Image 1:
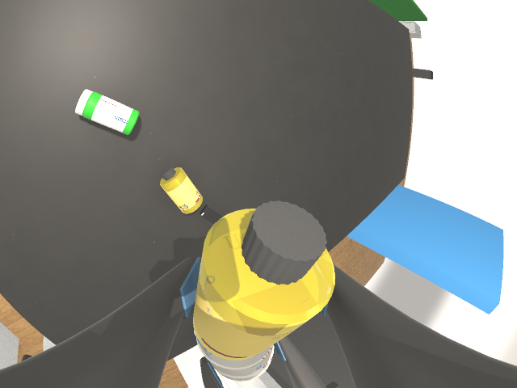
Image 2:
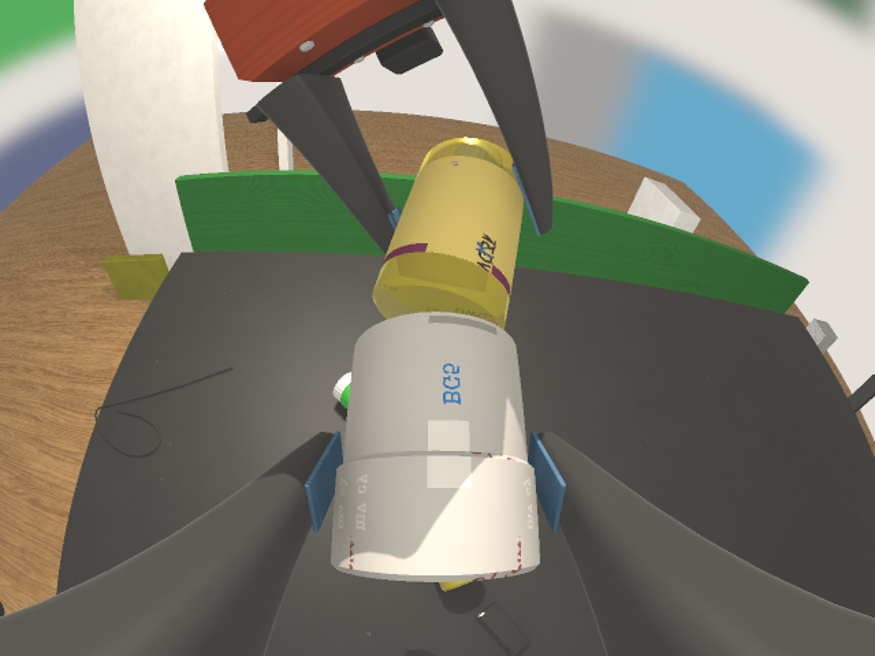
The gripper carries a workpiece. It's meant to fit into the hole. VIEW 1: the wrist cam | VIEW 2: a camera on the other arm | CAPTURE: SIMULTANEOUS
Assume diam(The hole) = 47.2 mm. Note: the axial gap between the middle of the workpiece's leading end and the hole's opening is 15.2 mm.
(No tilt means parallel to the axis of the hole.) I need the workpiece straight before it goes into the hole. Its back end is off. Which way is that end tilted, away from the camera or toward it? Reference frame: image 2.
Toward the camera.
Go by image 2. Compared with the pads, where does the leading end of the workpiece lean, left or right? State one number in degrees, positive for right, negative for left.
-16
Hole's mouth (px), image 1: (235, 331)
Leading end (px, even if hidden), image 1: (233, 322)
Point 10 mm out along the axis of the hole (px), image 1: (233, 326)
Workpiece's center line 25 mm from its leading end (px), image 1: (243, 307)
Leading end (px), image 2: (436, 319)
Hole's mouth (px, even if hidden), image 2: (435, 359)
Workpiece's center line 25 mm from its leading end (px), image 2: (452, 257)
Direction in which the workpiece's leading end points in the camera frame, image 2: [-0.23, 0.91, -0.36]
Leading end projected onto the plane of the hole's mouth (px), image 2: (436, 359)
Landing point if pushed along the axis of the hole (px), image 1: (235, 331)
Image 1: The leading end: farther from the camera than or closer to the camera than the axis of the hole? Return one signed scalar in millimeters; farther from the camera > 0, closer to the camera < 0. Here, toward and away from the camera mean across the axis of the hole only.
+0.5
